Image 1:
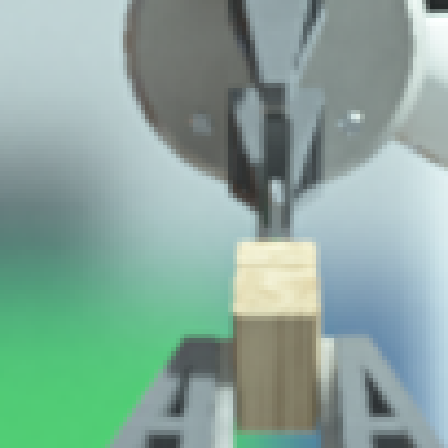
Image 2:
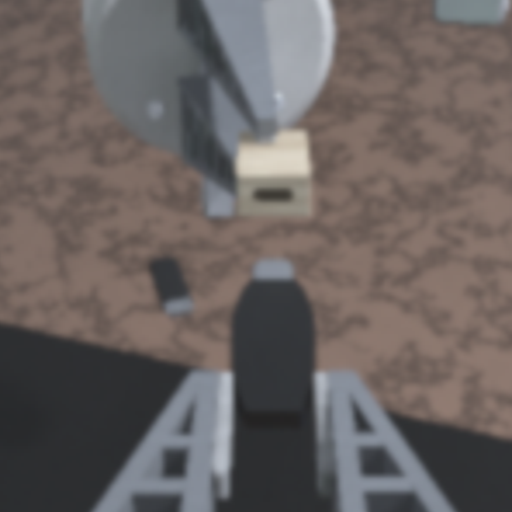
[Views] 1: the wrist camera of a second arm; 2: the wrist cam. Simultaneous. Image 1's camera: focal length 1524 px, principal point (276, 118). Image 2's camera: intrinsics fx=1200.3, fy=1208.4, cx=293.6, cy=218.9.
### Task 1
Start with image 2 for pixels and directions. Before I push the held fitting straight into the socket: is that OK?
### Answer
Yes. It's lined up and straight, so slide it straight in.
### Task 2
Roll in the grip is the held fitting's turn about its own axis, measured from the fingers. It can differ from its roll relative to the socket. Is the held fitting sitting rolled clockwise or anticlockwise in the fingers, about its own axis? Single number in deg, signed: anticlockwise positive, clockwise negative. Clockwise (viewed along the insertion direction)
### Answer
0
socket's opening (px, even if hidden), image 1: (276, 294)
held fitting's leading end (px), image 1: (276, 220)
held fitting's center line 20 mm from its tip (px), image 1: (276, 180)
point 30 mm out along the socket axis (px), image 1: (276, 219)
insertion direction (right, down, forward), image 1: [0.00, 0.23, -0.97]
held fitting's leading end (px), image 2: (273, 264)
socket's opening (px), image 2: (273, 195)
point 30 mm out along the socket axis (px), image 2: (273, 265)
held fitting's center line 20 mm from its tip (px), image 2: (273, 322)
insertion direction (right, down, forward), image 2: [-0.02, -0.41, 0.91]
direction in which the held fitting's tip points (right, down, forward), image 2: [-0.02, -0.41, 0.91]
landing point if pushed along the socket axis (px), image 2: (273, 195)
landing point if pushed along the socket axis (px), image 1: (276, 294)
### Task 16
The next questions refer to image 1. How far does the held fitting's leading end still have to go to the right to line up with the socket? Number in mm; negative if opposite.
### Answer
0.0
